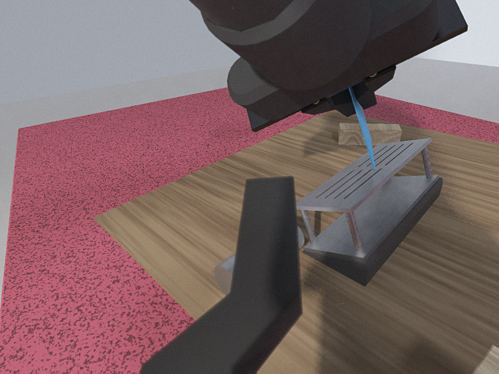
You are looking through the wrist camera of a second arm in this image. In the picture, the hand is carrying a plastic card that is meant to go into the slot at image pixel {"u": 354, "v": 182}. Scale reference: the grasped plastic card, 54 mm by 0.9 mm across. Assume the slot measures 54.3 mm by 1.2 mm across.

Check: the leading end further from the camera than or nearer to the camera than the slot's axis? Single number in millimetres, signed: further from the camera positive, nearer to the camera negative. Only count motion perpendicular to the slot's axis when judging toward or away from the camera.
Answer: 28.0
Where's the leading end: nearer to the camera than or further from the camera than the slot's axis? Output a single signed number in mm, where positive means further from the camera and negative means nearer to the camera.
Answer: 28.0
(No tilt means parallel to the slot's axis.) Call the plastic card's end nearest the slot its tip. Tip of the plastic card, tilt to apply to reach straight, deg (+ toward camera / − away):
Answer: 13°
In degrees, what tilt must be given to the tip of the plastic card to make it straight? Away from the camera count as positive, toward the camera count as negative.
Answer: -13°
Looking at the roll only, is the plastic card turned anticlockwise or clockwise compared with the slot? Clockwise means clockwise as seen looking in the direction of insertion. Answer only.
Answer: Anticlockwise
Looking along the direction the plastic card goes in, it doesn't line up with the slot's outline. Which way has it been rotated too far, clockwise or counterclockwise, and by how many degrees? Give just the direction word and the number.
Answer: counterclockwise 27
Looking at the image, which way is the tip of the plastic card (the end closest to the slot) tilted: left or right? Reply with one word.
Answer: right
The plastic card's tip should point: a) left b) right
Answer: a
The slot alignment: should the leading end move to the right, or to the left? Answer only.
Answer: Left
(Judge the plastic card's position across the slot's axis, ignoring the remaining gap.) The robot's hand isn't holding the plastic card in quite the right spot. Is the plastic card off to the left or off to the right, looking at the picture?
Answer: It's off to the right.
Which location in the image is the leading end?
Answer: [372, 153]
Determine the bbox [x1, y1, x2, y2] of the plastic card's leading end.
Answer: [370, 139, 375, 170]
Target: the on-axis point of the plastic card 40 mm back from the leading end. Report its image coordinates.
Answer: [358, 106]
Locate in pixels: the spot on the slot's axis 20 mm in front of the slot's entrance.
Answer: [347, 156]
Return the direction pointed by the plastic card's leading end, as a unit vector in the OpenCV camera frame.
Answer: [0.42, 0.80, 0.42]
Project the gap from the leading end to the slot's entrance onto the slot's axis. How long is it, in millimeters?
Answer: 10.4 mm
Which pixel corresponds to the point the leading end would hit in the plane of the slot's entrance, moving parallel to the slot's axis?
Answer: [375, 166]
